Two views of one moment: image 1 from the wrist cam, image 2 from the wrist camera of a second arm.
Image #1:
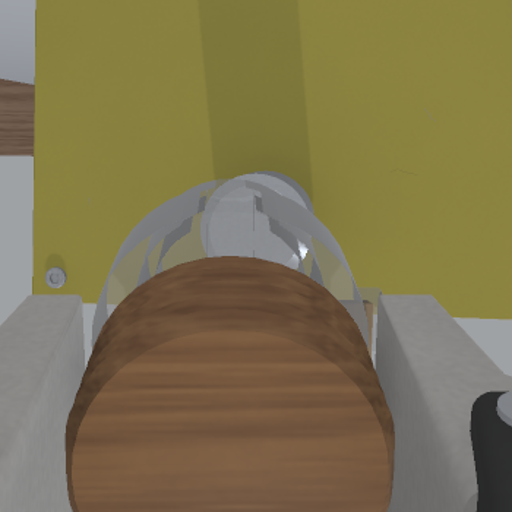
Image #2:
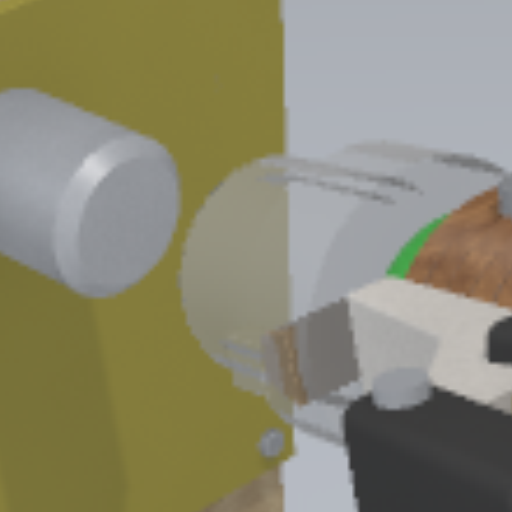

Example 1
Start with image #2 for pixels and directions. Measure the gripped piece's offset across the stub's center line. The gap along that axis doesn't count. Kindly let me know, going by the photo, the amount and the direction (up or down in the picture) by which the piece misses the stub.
Up, 2 mm
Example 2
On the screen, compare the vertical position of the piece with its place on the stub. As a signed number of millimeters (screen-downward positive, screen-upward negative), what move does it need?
+2 mm
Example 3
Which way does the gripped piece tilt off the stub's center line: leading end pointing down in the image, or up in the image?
Down
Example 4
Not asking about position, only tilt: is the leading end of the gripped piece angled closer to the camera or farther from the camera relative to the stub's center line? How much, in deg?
14° farther
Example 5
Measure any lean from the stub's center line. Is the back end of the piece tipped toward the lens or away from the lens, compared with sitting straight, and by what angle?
Toward the lens, 14°
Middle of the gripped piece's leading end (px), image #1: (230, 257)
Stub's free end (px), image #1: (254, 230)
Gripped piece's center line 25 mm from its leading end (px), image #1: (230, 329)
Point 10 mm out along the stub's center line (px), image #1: (248, 236)
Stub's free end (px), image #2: (129, 222)
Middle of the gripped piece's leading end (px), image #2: (270, 266)
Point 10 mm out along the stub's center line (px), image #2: (185, 249)
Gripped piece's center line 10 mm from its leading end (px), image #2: (324, 281)
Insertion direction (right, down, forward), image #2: [-0.62, -0.41, 0.67]
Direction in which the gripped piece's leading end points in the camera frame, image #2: [-0.48, -0.28, 0.83]
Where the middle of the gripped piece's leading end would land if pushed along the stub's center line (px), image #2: (136, 204)
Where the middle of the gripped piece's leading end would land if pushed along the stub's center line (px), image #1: (246, 240)
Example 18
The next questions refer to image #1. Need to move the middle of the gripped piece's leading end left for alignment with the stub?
No
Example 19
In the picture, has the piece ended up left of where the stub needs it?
Yes
